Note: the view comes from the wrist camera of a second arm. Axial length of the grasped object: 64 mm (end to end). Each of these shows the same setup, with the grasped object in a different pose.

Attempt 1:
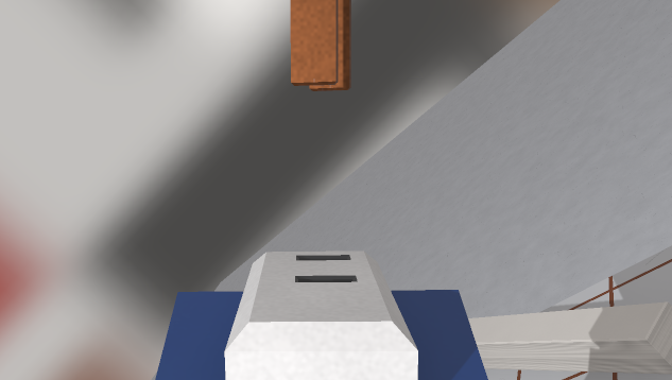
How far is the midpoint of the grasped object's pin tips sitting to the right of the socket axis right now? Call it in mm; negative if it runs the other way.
-0.1
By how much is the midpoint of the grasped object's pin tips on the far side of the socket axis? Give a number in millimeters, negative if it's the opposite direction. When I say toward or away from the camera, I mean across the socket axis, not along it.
+7.8
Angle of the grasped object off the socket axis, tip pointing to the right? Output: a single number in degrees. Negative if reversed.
0
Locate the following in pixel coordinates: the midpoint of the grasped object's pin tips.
(322, 88)
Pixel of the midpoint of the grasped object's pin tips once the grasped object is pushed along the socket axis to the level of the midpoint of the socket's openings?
(323, 255)

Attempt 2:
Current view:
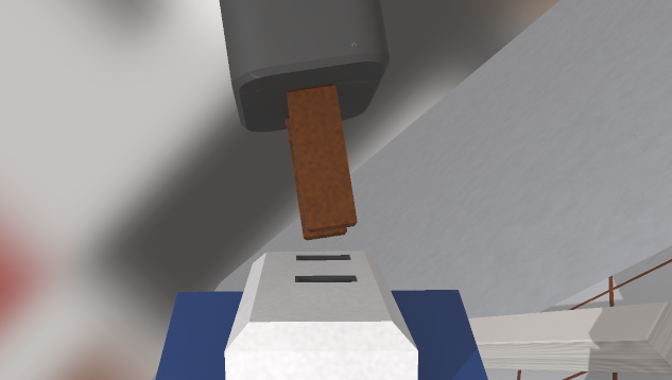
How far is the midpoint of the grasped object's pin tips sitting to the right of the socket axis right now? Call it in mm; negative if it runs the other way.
+0.6
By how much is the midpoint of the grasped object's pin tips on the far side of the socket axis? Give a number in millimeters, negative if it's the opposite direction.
-5.2
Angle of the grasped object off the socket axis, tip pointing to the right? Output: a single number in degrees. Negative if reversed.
+9
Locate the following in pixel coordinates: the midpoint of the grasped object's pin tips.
(328, 233)
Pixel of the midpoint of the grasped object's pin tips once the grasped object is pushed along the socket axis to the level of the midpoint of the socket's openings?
(328, 276)

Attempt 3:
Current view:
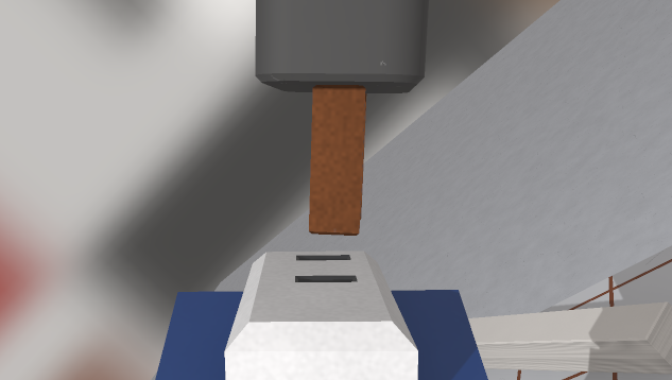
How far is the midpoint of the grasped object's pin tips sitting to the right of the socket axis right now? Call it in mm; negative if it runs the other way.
+1.7
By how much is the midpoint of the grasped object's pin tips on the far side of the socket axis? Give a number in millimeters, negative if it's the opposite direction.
-4.8
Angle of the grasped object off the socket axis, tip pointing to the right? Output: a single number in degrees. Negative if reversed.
-2
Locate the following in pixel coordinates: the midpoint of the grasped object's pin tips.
(336, 227)
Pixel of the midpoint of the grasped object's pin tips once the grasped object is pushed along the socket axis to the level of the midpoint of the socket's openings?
(336, 276)

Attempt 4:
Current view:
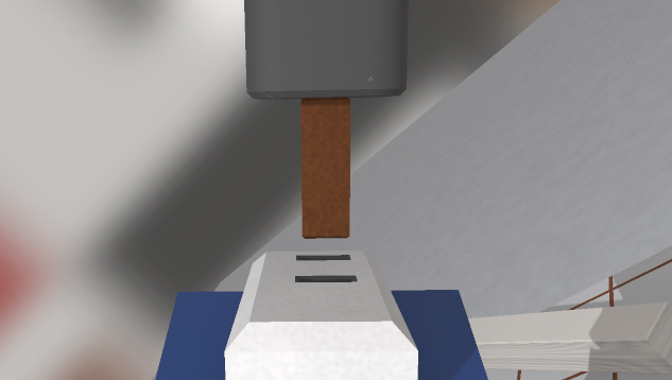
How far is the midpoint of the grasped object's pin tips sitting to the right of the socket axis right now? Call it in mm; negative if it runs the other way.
0.0
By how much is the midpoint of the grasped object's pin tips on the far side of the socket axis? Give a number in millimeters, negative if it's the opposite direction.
0.0
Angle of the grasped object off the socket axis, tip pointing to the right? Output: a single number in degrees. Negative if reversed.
0
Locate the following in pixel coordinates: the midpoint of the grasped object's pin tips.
(324, 229)
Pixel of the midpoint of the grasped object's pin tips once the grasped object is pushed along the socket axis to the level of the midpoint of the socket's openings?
(324, 267)

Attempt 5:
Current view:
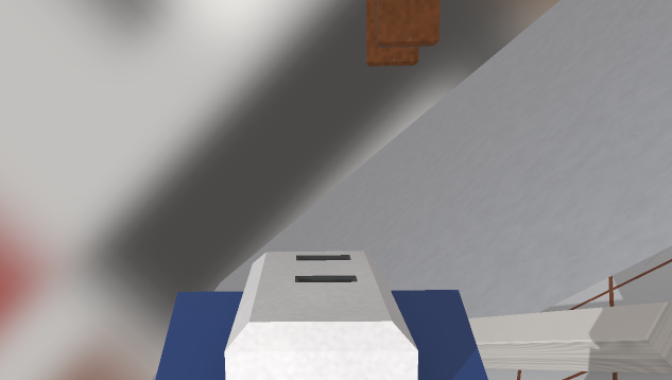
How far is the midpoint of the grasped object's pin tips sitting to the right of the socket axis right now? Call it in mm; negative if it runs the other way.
+9.3
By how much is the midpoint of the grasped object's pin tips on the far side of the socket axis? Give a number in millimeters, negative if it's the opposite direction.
-13.4
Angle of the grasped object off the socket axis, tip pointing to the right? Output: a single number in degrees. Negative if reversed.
+1
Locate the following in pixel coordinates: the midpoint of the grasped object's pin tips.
(399, 56)
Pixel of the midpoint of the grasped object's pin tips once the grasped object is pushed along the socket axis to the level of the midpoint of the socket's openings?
(394, 294)

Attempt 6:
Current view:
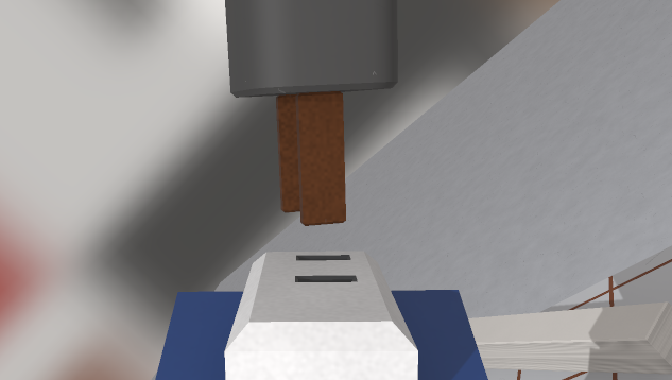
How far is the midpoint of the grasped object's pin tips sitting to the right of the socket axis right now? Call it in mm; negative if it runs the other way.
-1.8
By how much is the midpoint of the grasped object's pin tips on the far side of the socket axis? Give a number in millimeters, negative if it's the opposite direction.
+6.0
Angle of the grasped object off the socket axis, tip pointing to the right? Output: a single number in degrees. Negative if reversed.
+2
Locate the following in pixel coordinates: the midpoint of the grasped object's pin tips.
(311, 217)
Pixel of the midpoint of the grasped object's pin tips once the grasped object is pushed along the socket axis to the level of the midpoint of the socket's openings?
(312, 258)

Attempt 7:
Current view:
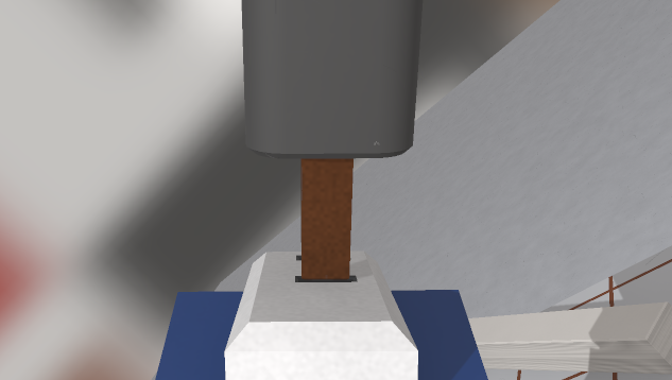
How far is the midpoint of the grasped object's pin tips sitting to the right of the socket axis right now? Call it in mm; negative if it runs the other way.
-0.2
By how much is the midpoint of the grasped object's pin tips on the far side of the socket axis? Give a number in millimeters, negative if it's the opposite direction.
-1.8
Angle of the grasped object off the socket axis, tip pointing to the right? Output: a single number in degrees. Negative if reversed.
-1
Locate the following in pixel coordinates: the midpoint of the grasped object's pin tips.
(323, 259)
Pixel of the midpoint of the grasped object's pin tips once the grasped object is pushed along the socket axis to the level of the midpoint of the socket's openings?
(323, 270)

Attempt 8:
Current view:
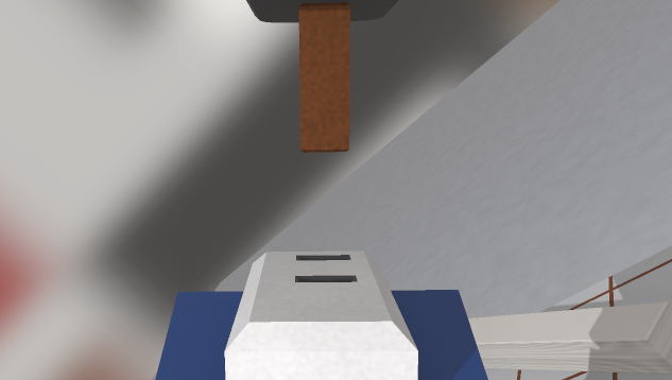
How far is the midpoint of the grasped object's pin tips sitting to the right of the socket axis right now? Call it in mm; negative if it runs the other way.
-0.1
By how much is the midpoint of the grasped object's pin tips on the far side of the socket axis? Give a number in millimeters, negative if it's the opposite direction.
+0.1
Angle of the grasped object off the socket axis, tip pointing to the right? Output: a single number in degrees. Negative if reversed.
0
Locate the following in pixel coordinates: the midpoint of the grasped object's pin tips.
(323, 148)
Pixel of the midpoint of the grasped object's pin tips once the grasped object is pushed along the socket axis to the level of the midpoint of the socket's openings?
(323, 267)
